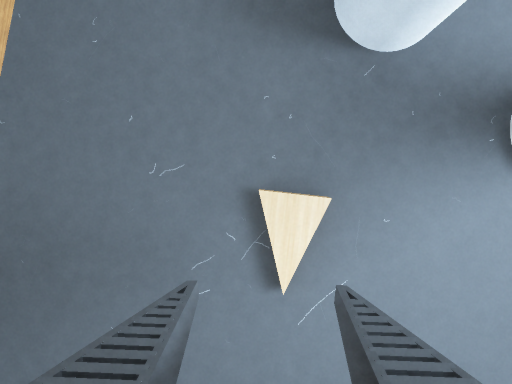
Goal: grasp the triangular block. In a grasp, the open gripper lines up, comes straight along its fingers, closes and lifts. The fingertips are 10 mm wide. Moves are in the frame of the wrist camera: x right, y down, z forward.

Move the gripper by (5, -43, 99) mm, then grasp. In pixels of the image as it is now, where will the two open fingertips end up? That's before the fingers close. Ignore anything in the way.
(227, 194) and (310, 196)

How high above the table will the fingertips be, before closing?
8 mm

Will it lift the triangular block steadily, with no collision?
No

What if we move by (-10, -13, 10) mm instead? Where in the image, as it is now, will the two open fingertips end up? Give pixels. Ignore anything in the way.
(181, 256) and (309, 260)

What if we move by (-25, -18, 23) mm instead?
(158, 243) and (276, 246)

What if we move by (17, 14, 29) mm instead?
(239, 299) and (354, 303)

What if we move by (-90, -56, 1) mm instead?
(3, 166) and (136, 168)

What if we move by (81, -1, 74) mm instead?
(335, 256) and (428, 258)

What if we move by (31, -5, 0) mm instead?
(265, 278) and (403, 282)

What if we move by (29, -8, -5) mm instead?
(262, 273) and (404, 278)
